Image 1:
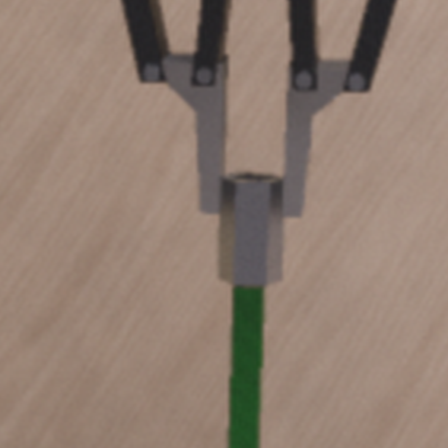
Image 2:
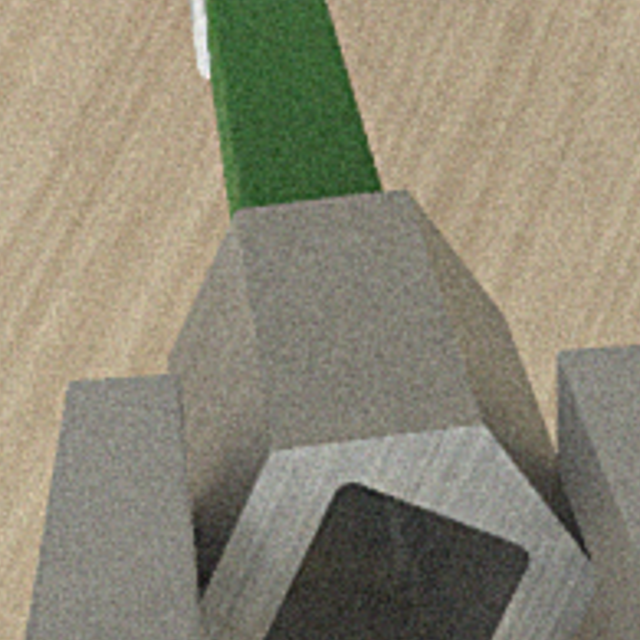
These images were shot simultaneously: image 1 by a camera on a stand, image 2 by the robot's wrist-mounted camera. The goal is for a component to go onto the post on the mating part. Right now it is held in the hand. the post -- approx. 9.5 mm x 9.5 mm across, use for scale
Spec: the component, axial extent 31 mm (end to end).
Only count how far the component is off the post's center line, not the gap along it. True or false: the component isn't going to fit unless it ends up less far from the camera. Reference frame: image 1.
False

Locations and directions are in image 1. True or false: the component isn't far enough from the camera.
True
